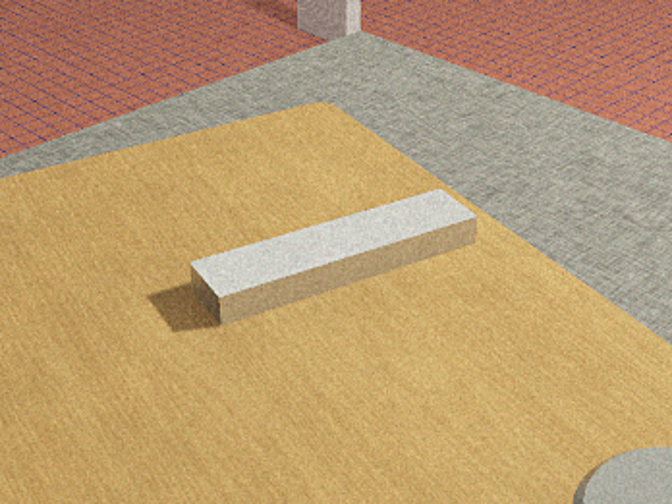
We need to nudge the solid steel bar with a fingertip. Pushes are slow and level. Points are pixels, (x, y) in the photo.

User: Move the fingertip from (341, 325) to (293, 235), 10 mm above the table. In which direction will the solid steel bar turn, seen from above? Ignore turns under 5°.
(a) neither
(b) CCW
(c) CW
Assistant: c
